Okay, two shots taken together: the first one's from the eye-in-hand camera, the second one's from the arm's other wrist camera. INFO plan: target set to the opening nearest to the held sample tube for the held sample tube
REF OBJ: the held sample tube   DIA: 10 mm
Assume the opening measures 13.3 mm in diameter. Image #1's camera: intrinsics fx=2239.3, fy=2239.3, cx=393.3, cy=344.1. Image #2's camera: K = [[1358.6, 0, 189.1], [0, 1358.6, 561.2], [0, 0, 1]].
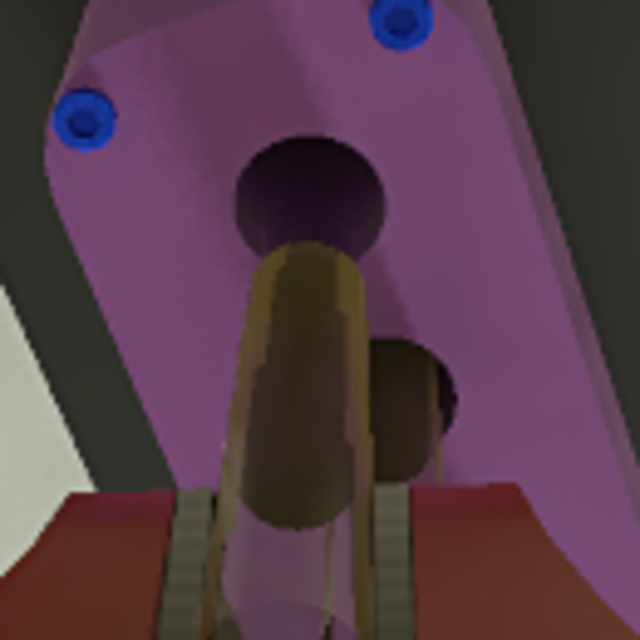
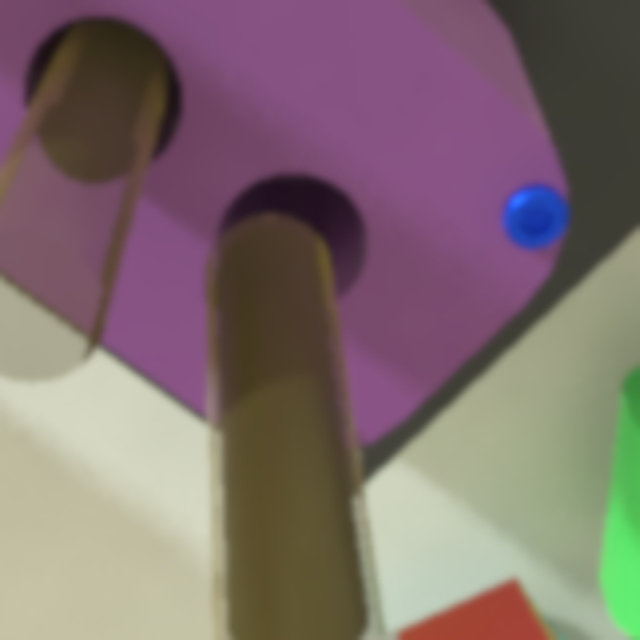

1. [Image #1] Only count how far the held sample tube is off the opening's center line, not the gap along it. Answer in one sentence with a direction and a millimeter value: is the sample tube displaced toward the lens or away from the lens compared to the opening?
It is displaced 4 mm away from the lens.
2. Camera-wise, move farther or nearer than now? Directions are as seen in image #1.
Nearer
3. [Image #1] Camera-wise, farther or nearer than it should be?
Farther
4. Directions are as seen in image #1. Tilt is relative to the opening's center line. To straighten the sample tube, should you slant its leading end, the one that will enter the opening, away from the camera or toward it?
toward
